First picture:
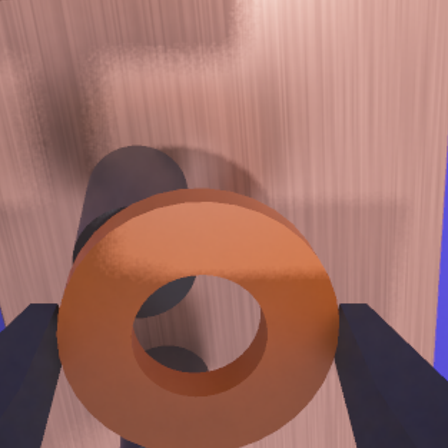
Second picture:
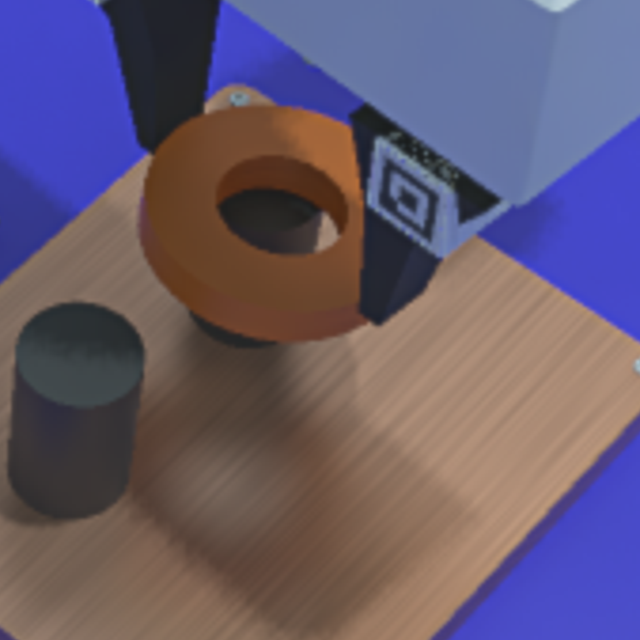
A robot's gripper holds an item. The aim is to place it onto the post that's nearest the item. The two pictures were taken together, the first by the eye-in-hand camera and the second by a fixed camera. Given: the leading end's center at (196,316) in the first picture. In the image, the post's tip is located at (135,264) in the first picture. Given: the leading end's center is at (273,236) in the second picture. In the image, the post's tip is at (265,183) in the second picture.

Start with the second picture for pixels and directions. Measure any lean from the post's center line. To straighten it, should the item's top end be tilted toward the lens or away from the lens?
Toward the lens, 4 degrees.
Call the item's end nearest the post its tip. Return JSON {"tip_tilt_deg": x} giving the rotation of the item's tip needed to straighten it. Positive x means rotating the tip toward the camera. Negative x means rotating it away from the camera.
{"tip_tilt_deg": -4}
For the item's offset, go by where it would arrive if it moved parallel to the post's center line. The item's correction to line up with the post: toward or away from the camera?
Away
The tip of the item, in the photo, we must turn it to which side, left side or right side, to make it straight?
right
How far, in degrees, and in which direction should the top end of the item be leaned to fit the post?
3° to the left
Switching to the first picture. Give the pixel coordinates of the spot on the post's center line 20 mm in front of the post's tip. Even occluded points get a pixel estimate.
(133,318)
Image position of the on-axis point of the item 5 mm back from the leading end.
(198,328)
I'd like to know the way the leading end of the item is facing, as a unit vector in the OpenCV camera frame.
[-0.07, -0.39, 0.92]
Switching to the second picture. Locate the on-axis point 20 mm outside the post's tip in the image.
(277,115)
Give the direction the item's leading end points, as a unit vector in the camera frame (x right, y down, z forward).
[-0.10, 0.65, 0.75]
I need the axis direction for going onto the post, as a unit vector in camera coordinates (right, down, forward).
[-0.03, 0.61, 0.79]
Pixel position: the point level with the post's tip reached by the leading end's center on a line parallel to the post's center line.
(271,246)
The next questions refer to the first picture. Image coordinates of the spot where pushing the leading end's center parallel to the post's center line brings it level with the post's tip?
(195,309)
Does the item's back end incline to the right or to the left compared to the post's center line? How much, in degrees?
0 deg
